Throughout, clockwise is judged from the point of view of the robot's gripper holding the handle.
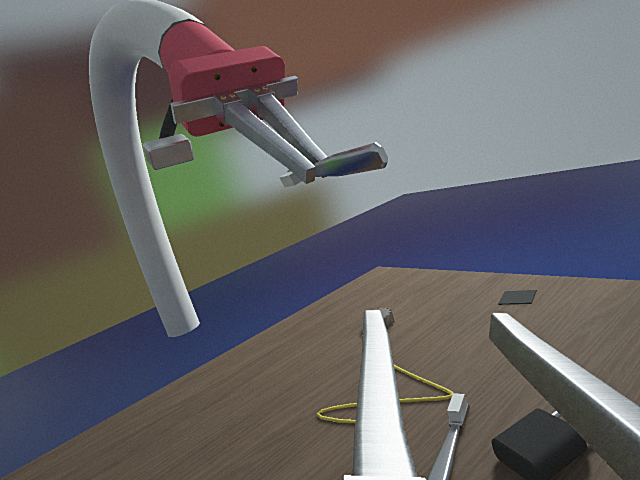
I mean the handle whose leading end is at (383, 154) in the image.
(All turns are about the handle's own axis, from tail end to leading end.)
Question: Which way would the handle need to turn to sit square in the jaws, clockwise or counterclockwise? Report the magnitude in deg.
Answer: 12° counterclockwise
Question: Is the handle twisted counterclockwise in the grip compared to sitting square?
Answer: no
